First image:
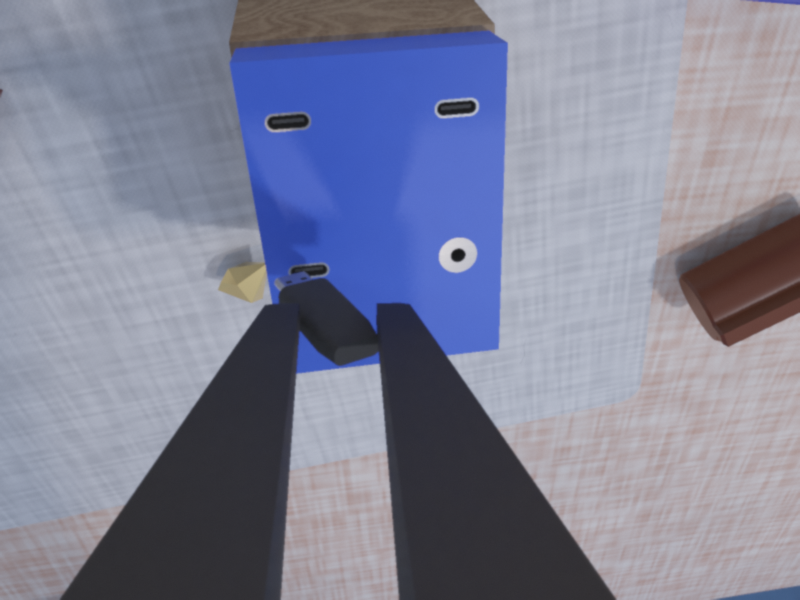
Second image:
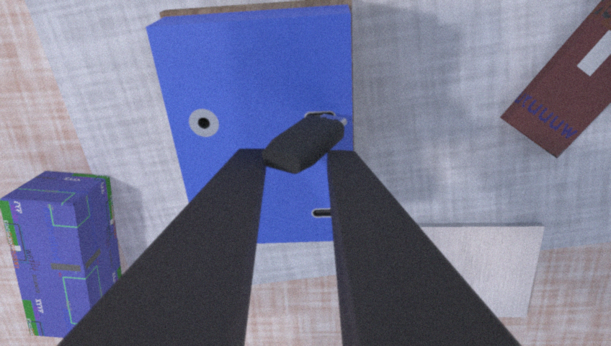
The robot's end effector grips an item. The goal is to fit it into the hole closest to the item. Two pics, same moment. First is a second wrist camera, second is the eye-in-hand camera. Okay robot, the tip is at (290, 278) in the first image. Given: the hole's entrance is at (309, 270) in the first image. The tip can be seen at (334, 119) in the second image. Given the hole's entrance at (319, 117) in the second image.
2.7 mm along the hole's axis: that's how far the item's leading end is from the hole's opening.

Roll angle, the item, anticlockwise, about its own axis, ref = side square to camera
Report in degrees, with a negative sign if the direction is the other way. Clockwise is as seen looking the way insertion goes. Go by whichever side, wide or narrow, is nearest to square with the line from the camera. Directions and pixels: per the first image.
-34
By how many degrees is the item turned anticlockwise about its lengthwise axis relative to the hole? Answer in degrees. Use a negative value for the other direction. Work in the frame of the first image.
-5
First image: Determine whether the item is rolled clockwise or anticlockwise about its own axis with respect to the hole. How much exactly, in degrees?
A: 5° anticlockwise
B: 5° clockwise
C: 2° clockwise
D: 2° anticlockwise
B
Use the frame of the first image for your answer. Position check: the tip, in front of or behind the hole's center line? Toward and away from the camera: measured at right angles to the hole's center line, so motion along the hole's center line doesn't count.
behind
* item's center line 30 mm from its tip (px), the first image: (352, 344)
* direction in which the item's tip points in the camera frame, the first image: [-0.54, -0.47, 0.70]
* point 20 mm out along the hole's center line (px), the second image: (319, 145)
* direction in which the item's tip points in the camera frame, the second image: [0.44, -0.41, 0.80]
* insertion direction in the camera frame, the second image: [0.03, -0.49, 0.87]
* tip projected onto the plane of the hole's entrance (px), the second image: (334, 116)
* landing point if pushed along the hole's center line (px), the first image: (290, 273)
